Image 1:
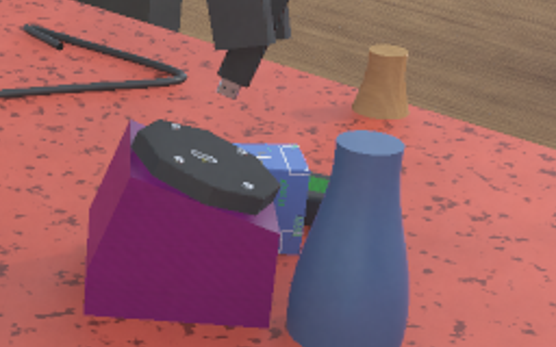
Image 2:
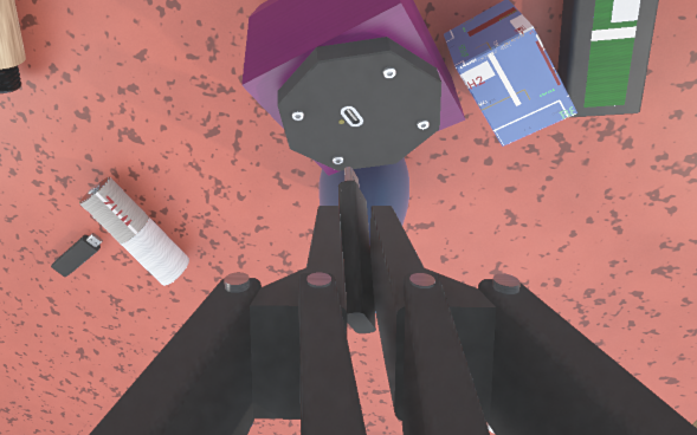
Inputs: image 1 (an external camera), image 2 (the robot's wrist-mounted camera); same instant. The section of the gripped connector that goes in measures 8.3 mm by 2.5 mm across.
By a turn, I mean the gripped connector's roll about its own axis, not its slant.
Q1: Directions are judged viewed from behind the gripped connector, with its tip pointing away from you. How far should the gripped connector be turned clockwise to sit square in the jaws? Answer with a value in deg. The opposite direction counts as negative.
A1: +21
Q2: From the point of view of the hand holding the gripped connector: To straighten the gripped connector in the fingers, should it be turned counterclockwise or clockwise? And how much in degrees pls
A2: Clockwise, 21 deg
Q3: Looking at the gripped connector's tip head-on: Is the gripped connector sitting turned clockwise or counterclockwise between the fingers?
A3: Clockwise
